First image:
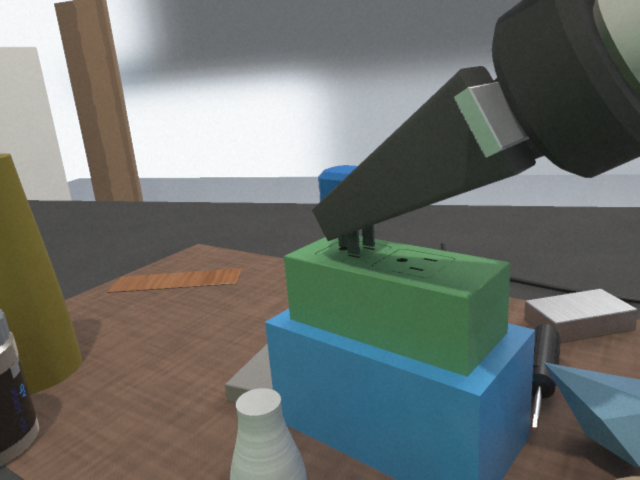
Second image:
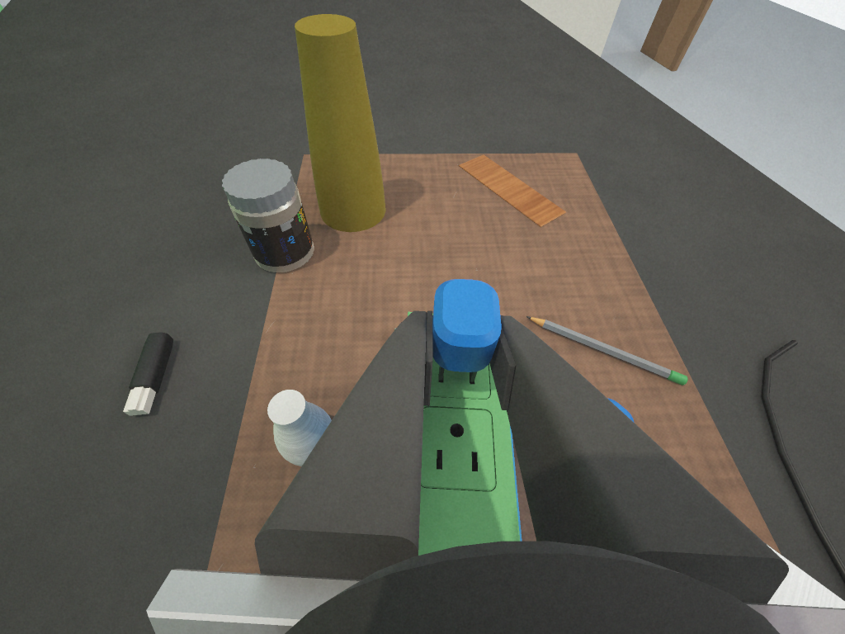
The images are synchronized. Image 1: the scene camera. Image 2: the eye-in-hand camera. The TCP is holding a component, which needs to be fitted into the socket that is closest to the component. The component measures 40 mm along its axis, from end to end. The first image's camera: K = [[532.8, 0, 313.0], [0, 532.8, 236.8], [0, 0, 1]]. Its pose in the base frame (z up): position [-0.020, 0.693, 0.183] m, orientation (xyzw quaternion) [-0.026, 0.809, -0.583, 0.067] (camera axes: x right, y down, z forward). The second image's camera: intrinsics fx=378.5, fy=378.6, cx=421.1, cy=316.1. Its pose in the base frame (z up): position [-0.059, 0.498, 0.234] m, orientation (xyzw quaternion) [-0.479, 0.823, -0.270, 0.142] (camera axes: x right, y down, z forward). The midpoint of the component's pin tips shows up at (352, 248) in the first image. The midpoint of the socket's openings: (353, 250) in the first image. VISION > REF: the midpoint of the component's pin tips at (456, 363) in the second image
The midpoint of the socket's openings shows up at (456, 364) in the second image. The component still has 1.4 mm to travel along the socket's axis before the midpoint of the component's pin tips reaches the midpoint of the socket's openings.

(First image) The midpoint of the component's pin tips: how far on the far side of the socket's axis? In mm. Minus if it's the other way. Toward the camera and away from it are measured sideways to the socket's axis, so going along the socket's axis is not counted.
-0.2
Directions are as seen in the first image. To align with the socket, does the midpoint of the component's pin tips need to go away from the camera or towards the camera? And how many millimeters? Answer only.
Away, 0.2 mm
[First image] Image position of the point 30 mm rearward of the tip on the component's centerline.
(349, 188)
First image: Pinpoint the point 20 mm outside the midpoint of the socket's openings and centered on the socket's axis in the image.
(351, 211)
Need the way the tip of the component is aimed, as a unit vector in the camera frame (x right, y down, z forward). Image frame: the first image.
[0.08, 0.95, 0.31]
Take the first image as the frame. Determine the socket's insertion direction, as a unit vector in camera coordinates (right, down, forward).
[0.08, 0.95, 0.31]
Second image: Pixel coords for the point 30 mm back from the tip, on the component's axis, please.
(464, 322)
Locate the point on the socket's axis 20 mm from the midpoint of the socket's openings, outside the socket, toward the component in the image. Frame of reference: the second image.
(461, 339)
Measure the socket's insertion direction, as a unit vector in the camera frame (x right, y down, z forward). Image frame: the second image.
[-0.03, 0.58, 0.81]
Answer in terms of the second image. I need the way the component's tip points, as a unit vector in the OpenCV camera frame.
[-0.03, 0.58, 0.81]
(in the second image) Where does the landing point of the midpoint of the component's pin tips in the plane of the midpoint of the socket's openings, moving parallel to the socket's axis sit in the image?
(455, 364)
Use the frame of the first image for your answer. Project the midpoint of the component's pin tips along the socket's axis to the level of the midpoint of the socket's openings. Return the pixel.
(353, 250)
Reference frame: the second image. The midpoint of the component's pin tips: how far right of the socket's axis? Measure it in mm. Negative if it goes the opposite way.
-0.2
